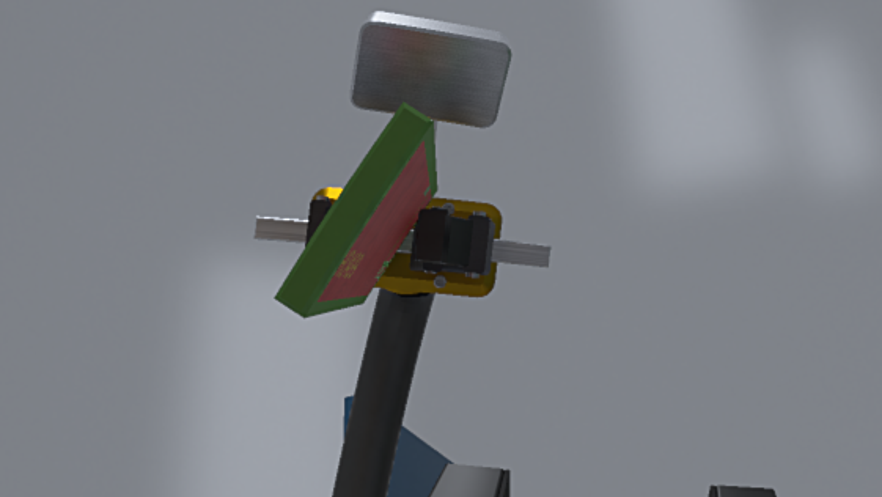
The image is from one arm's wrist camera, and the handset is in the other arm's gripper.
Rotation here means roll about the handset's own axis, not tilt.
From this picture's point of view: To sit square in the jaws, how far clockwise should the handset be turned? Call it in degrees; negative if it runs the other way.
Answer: -27
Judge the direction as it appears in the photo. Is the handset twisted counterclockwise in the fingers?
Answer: no
